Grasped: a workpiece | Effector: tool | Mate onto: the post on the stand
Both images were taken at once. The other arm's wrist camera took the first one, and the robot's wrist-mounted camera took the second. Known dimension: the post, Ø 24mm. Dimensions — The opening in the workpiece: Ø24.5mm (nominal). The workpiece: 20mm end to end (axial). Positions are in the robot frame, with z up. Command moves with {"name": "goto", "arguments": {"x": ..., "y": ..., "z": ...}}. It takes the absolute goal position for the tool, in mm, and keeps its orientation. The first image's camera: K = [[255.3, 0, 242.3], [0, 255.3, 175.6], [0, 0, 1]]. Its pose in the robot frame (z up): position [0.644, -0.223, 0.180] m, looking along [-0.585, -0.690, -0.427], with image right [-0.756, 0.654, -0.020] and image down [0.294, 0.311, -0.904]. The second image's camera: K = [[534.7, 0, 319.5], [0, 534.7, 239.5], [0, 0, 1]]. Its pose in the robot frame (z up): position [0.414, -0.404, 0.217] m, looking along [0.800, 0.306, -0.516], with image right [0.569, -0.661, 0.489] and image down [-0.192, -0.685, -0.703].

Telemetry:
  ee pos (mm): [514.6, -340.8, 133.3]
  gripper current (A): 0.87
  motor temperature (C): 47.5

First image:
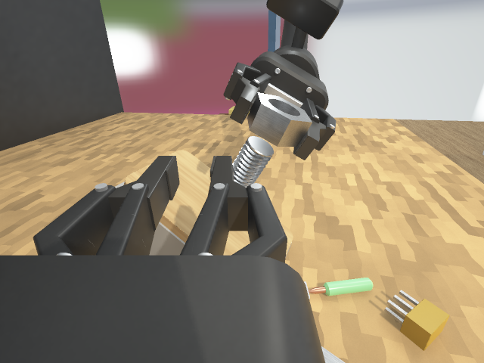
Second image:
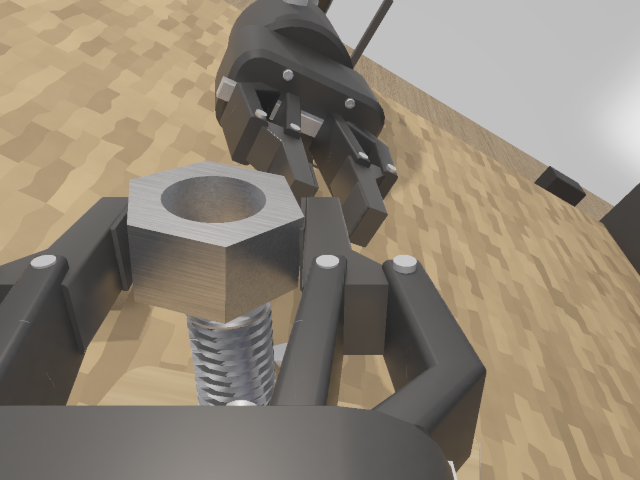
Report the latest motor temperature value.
47.5 C
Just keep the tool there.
{"name": "goto", "arguments": {"x": 514.6, "y": -340.8, "z": 133.3}}
